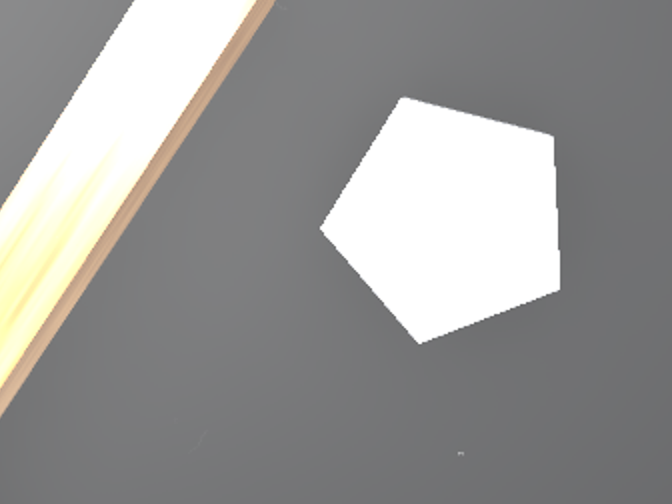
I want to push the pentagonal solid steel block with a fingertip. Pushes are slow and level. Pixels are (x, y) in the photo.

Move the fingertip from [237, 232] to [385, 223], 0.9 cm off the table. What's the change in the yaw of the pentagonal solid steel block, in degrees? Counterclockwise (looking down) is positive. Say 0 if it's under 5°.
0
